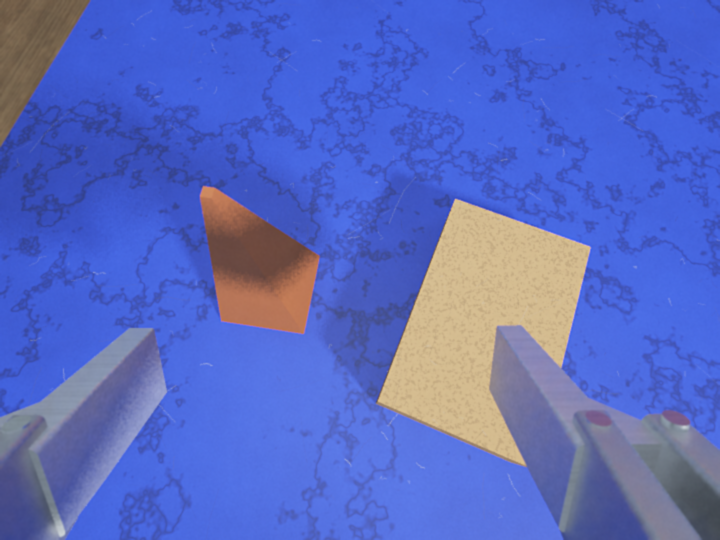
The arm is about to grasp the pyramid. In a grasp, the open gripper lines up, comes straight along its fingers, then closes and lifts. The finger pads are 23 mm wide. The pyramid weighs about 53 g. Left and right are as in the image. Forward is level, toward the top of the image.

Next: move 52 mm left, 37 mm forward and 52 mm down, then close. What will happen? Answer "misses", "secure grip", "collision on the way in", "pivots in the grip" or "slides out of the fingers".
secure grip
